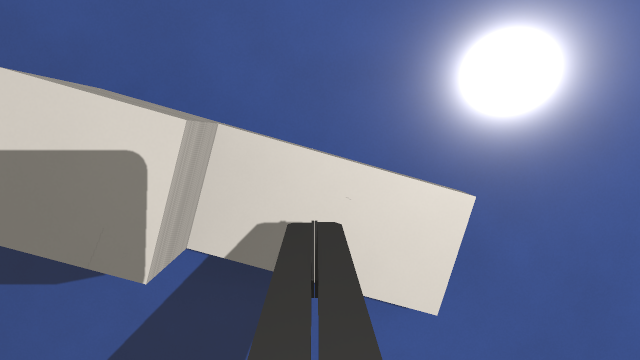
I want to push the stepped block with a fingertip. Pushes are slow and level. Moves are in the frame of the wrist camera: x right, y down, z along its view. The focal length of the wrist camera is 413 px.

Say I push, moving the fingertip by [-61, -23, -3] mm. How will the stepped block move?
It slides along with almost no turn.
